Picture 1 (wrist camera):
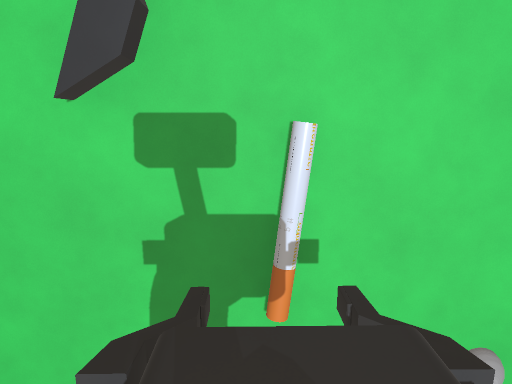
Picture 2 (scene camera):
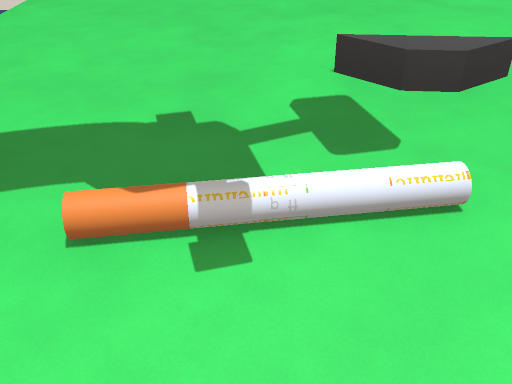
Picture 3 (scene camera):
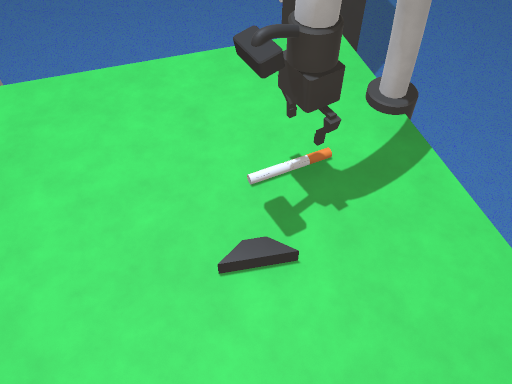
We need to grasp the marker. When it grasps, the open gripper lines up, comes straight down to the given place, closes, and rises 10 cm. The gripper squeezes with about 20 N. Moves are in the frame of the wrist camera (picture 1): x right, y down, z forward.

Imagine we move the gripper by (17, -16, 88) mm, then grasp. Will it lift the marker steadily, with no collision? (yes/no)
yes

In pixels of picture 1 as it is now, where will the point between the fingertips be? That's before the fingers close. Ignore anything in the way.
(291, 236)

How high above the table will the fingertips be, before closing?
5 mm

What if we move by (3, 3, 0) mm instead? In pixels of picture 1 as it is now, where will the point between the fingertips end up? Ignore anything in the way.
(280, 305)

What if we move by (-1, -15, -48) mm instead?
(277, 297)

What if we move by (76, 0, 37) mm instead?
(407, 277)

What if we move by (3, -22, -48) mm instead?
(292, 273)

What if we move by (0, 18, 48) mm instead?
(269, 303)

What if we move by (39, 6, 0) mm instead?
(360, 311)

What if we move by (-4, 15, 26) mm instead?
(263, 309)
